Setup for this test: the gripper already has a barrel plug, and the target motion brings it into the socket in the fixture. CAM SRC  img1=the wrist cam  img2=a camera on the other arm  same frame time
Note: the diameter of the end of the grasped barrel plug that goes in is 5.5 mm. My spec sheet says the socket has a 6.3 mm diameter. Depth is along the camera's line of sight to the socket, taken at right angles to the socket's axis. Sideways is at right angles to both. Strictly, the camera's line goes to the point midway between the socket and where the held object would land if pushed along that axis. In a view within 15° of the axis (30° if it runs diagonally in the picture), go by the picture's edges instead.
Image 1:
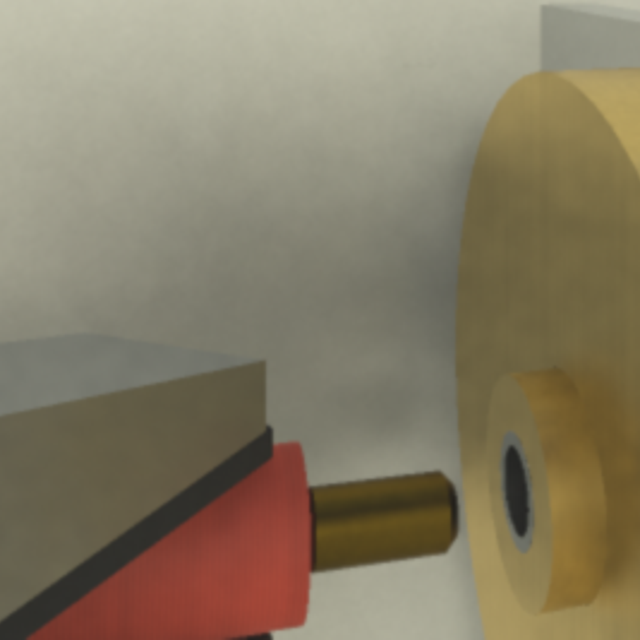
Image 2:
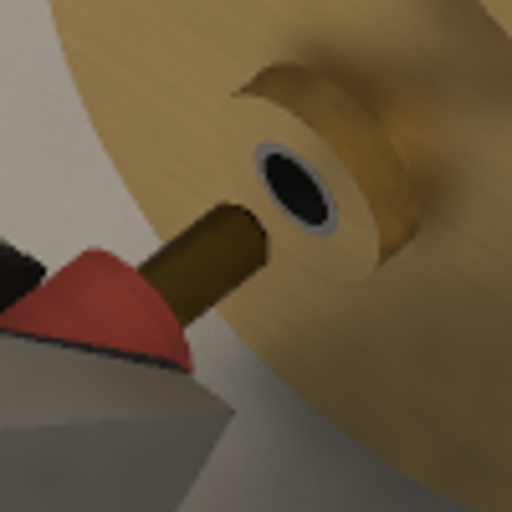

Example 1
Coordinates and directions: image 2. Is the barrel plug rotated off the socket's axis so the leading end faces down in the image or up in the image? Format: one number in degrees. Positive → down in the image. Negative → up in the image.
1.4

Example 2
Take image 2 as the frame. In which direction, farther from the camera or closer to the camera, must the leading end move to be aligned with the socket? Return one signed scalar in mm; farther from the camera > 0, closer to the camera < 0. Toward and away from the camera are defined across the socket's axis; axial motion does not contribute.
0.6

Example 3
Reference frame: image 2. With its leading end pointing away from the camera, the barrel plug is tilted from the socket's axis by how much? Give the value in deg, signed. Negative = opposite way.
-1.0
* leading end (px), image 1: [452, 510]
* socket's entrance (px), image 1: [516, 490]
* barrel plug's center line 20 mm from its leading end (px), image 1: [163, 549]
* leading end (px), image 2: [250, 227]
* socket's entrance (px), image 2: [296, 189]
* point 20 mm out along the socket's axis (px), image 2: [94, 355]
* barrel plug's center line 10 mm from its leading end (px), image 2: [146, 309]
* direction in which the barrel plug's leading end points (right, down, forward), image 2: [0.67, -0.54, 0.50]
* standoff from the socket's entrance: 5.1 mm
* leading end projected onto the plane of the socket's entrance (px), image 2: [299, 187]
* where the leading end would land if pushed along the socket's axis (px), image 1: [518, 499]
